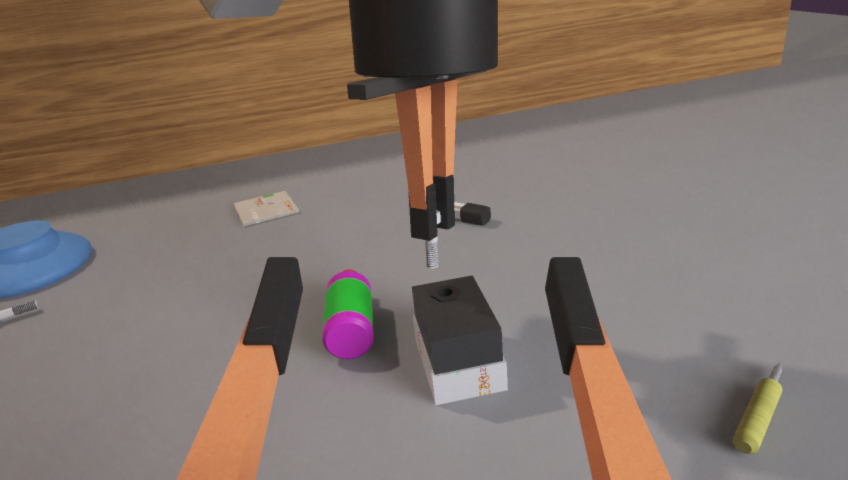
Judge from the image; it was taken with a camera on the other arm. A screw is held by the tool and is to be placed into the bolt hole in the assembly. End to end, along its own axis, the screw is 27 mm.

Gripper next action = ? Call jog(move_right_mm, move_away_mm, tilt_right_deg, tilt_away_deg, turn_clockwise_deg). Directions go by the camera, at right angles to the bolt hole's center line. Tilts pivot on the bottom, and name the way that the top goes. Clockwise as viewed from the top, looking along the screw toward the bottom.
jog(5.0, -3.5, -3, -6, 0)
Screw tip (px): [432, 266]
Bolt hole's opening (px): [445, 292]
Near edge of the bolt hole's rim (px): [446, 296]
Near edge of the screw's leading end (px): [432, 268]
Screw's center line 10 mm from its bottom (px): [431, 246]
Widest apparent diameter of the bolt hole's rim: 15 px
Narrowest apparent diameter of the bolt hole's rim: 8 px
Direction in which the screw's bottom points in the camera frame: [0.05, 0.93, 0.36]
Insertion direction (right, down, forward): [0.10, 0.89, 0.45]
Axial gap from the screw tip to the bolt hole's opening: 13.2 mm
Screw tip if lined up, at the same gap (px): [443, 268]
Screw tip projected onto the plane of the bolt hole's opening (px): [435, 289]
